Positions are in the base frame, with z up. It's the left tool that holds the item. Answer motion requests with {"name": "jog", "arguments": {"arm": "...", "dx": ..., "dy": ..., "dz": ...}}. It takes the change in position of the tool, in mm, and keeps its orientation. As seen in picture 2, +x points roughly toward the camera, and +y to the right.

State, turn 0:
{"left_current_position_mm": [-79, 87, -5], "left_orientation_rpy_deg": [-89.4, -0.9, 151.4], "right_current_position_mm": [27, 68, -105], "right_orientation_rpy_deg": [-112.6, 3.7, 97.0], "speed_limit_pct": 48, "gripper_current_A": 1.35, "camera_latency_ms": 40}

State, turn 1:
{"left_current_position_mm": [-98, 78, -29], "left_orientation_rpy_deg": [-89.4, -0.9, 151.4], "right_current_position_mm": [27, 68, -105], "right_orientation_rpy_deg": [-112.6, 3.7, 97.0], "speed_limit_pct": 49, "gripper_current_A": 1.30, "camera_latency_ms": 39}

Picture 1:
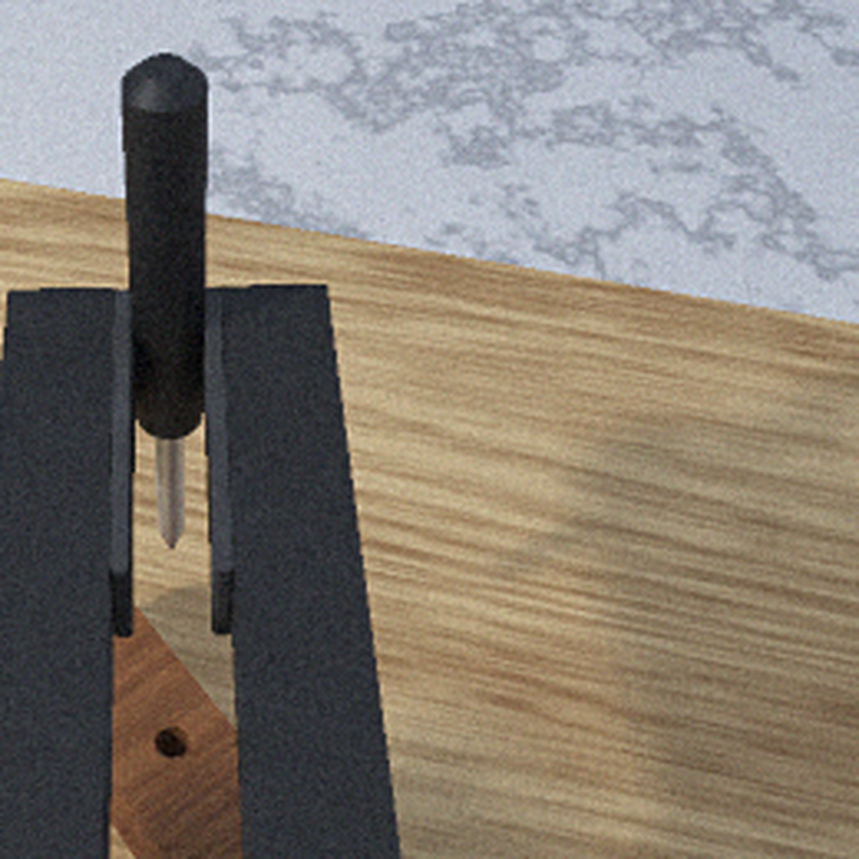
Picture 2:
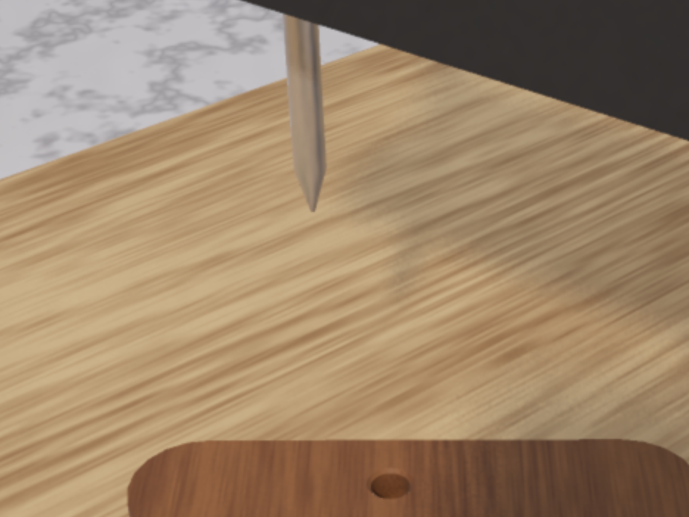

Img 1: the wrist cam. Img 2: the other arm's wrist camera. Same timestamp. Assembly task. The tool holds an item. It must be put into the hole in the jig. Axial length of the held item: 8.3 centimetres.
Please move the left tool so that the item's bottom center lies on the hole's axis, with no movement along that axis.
{"name": "jog", "arguments": {"arm": "left", "dx": 5, "dy": 10, "dz": 0}}
